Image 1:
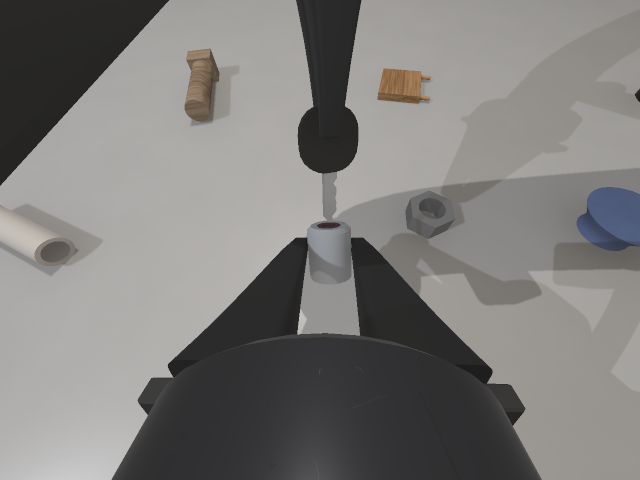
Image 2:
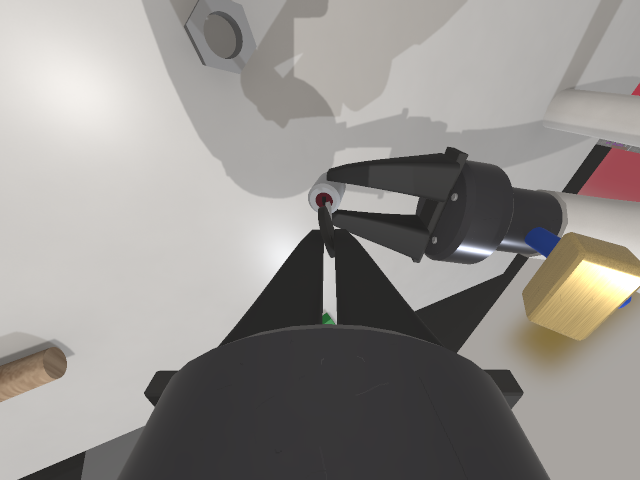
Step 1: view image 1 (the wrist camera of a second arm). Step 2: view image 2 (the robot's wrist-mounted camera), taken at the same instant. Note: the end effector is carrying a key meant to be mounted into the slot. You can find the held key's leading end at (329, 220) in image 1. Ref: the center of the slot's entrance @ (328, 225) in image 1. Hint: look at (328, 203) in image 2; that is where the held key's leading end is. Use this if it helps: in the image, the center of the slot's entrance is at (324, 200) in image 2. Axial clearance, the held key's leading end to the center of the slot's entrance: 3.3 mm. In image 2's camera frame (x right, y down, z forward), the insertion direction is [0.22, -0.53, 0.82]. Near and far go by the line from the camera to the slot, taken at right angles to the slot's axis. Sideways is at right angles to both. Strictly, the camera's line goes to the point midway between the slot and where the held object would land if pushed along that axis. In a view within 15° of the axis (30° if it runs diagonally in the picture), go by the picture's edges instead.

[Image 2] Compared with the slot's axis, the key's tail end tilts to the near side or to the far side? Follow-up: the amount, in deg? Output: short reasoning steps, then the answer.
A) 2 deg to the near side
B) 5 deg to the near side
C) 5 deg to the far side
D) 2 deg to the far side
Tip at (328, 203)
50 mm back along its center line: (328, 244)
If it were straight, that would be at (308, 243)
The difference has a component of 7.1 px to the near side
At about 1.61 px/mm, that's 7.1 / 1.61 = 4.4 mm
Its tail end leans asin(4.4 / 50) = 5° that way, so its tip points to the far side
So: B

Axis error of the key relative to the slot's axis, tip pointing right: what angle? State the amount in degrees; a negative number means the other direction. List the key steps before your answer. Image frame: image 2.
Tip at (328, 203)
50 mm back along its center line: (328, 244)
If it were straight, that would be at (308, 243)
The difference has a component of 18.3 px right
At about 1.99 px/mm, that's 18.3 / 1.99 = 9.2 mm
Its tail end leans asin(9.2 / 50) = 11° that way, so its tip points left
So: -11

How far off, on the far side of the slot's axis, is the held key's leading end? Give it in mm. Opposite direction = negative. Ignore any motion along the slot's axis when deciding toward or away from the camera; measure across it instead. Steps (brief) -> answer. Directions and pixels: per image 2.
Image 2: tip at (328, 203), slot at (324, 200)
Image 1: tip at (329, 220), slot at (328, 225)
Let g be the gap along the axis, d the offset away from image 2's camera, and s the offset to the right in image 2
s ≈ 3.3 mm
In image 2 it looks -0.1 mm out along the axis: 0.45 g + 0.89 d - 0.02 s = -0.1
In image 1 it looks 2.3 mm out along the axis: 0.97 g + 0.08 d - 0.25 s = 2.3
Solving: g = 3.4 mm, d = -1.7 mm
So: -1.7

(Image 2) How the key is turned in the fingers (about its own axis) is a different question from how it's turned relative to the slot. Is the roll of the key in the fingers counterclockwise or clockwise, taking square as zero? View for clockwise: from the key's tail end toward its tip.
Counterclockwise
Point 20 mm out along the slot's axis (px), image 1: (327, 185)
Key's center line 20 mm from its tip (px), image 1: (329, 181)
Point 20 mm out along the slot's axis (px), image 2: (317, 213)
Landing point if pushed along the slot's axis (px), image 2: (329, 201)
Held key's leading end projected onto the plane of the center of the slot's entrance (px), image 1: (330, 227)

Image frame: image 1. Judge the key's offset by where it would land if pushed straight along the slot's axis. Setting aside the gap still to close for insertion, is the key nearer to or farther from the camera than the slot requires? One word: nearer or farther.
nearer

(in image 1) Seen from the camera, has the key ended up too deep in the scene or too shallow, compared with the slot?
Too shallow
